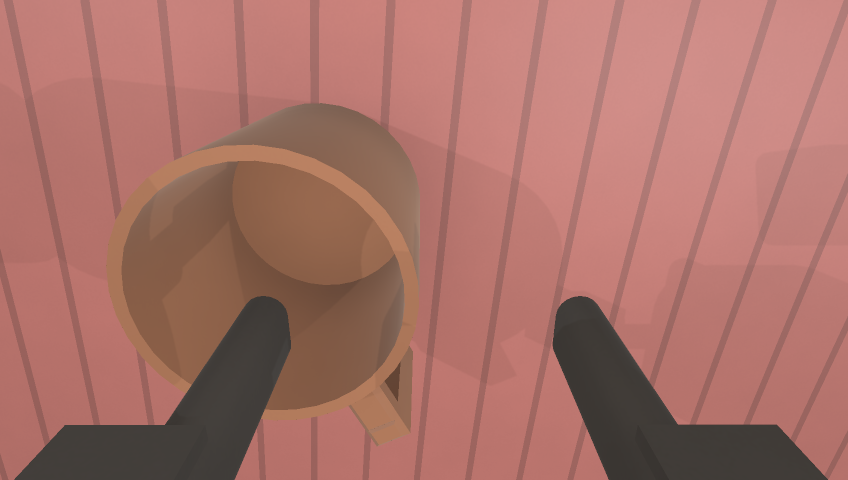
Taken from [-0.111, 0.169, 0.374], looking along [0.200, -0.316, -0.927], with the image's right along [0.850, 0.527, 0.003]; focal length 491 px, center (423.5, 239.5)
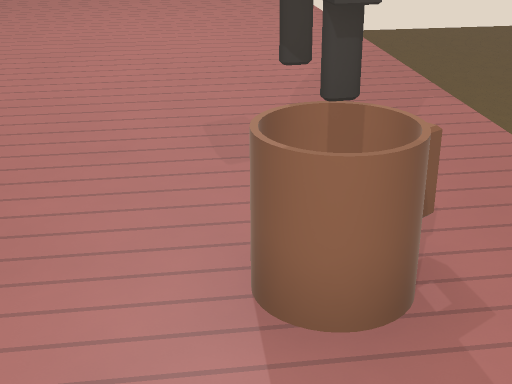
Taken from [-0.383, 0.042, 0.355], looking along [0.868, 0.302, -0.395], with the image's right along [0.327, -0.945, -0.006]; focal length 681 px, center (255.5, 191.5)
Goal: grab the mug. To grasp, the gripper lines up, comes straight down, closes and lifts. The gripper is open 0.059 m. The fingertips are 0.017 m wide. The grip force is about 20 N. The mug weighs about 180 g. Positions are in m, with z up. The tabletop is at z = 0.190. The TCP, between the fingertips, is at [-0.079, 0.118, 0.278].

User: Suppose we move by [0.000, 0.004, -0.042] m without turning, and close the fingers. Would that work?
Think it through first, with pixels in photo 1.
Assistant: Open fingertips: [330, 241] and [525, 241]
Their height above the table: 0.046 m
Way in: clear.
The fingers overlap it by 0.032 m from their tips.
Width at the pads: 0.003 m
Once gripped, the pads press on it head-on.
Weight: about 180 g
Center of mass: [315, 247], 0.034 m horizontally from the middle of where it's gripped
The pads can hold that.
Answer: Yes.

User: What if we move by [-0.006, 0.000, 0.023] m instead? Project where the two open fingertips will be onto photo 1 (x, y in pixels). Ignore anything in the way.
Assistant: [231, 377] and [557, 377]

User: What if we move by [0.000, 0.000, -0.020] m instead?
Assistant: [310, 284] and [533, 284]

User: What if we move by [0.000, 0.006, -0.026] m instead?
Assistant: [322, 258] and [540, 258]

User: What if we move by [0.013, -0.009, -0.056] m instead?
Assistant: [354, 273] and [525, 274]
